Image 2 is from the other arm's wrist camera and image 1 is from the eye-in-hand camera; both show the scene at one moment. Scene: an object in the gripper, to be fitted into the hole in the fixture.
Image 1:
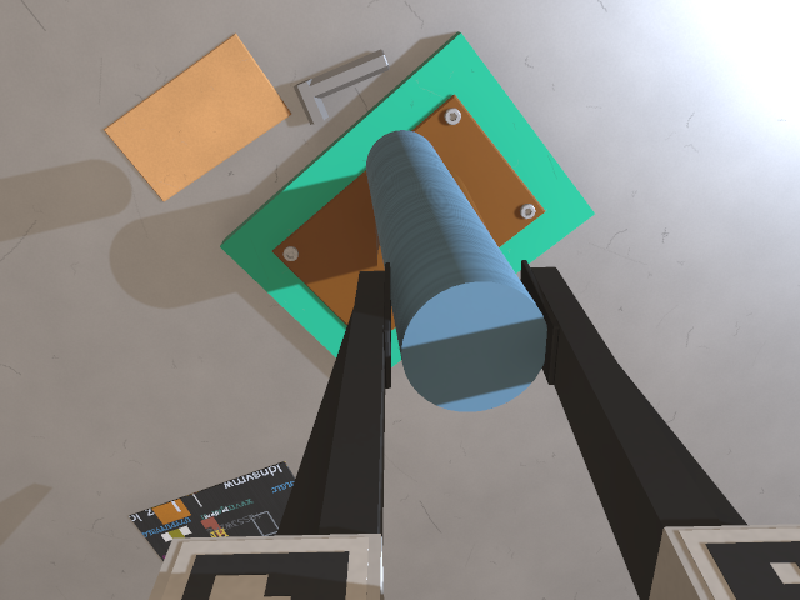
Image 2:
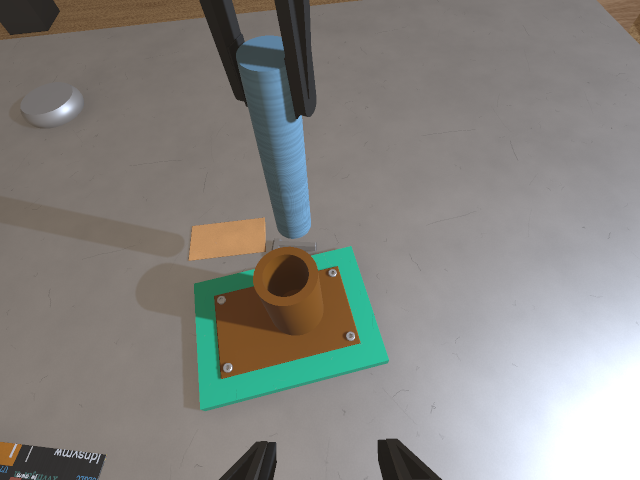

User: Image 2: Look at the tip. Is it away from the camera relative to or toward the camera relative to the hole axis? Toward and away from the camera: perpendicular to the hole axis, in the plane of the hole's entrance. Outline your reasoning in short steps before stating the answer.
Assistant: Image 2: tip at (293, 223), hole at (285, 275)
Image 1: tip at (402, 166), hole at (436, 260)
Let g be the gap along the axis, d the offset away from image 2's camera, and s the offset to the right in image 2
s ≈ 12.6 mm
In image 2 it looks 27.6 mm out along the axis: 0.46 g + 0.89 d - 0.06 s = 27.6
In image 1 it looks -28.9 mm out along the axis: 0.38 g - 0.82 d - 0.42 s = -28.9
Solving: g = 3.1 mm, d = 30.2 mm
Answer: away
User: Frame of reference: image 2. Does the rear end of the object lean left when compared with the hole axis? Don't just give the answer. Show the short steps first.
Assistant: Tip at (293, 223)
50 mm back along its center line: (284, 167)
If it were straight, that would be at (280, 166)
The difference has a component of 3.5 px right
At about 2.05 px/mm, that's 3.5 / 2.05 = 1.7 mm
Its rear end leans asin(1.7 / 50) = 2° that way, so its tip points left
Answer: no
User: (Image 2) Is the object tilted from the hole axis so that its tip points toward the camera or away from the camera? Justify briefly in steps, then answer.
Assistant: If it were straight, the object would be seen about 35° from end-on
It's seen about 34° from end-on
Its rear end leans 35 - 34 = 1° toward the camera, so its tip points away from the camera
Answer: away
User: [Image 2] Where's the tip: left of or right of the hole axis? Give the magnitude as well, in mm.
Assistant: right, 12.6 mm
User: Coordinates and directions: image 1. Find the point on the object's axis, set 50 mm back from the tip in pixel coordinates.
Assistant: (423, 220)
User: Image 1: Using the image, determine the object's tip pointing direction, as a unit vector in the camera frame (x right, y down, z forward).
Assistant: [-0.09, -0.42, 0.90]
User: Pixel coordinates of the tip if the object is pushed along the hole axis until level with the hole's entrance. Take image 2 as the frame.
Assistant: (294, 227)
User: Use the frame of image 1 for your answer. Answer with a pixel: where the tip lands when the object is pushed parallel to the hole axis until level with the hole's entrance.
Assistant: (401, 163)
